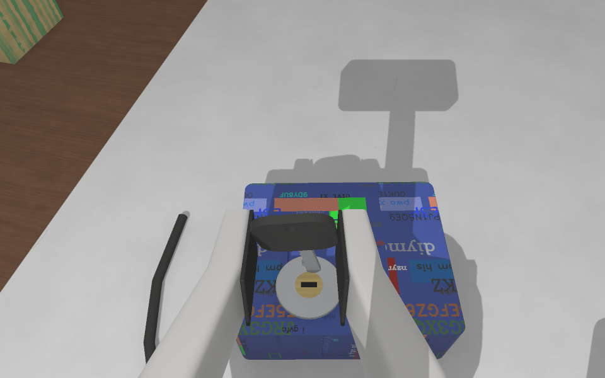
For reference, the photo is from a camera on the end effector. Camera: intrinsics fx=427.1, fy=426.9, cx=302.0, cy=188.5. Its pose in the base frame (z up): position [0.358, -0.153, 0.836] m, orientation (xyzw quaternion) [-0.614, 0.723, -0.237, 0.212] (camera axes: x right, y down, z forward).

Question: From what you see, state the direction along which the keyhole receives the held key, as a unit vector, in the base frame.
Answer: [0.00, 0.00, -1.00]
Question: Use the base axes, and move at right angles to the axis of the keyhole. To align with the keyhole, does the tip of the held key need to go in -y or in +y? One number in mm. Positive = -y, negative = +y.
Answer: -2.7
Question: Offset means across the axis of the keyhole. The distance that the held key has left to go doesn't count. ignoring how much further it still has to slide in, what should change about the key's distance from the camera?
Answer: make it closer
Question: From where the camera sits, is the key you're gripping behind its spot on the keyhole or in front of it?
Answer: Behind
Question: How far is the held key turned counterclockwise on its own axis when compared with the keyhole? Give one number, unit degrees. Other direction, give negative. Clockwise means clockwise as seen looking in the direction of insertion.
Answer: 0.0
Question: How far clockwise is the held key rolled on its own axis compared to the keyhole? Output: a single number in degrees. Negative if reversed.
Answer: 0.0
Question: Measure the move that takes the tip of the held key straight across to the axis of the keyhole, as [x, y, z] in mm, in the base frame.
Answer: [-2.7, 2.7, 0.0]
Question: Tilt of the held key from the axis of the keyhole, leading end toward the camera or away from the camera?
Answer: Away
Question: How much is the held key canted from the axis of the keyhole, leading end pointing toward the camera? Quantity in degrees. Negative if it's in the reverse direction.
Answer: -11.2
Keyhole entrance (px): [308, 284]
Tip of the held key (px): [313, 270]
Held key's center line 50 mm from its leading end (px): [294, 231]
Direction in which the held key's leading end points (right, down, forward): [0.15, 0.43, 0.89]
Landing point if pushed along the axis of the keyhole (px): [313, 278]
